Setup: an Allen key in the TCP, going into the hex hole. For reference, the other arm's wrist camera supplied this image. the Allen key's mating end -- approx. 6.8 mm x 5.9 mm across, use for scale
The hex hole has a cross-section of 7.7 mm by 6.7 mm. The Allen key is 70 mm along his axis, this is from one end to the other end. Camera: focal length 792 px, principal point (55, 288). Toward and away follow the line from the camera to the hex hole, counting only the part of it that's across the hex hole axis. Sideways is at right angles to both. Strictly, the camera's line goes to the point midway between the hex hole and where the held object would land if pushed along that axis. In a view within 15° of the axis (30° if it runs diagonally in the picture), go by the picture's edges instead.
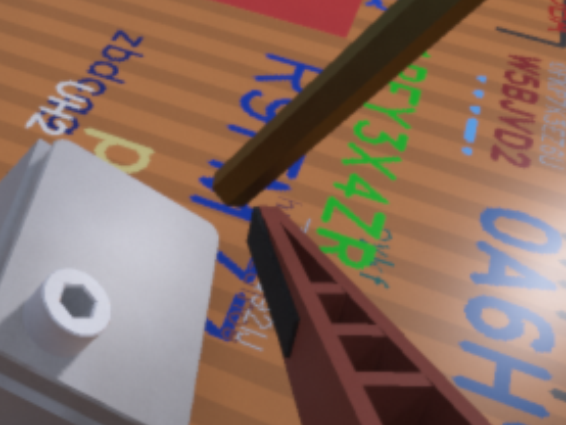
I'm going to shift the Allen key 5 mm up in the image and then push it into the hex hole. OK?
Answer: Yes. It's already straight, so go ahead.
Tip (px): (227, 191)
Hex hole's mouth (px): (78, 301)
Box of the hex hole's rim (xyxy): [61, 285, 94, 316]
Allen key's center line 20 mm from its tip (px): (320, 107)
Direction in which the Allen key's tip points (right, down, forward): [-0.45, 0.46, 0.77]
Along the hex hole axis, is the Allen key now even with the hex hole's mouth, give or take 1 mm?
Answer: No
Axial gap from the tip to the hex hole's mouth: 42 mm
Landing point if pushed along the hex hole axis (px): (94, 319)
